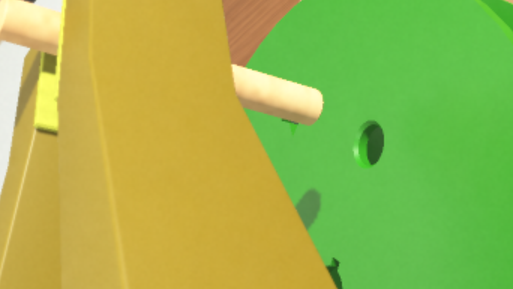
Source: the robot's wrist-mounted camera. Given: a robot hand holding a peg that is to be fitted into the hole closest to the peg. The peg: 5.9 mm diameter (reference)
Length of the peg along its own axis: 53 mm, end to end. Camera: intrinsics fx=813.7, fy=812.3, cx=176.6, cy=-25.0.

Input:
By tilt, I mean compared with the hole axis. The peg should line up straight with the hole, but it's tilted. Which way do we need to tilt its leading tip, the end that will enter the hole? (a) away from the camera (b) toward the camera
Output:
b
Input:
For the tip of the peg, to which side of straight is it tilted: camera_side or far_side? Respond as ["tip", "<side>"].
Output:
["tip", "far_side"]
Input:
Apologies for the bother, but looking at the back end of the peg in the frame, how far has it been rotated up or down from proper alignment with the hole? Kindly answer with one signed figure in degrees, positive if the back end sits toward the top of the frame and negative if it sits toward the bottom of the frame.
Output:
+1.7°
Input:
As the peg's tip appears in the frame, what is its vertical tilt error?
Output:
Tip tilted down
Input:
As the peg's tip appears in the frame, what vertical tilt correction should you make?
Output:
Tip tilted up
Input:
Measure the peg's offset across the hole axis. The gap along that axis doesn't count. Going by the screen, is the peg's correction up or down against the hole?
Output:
The correction is down on the screen.
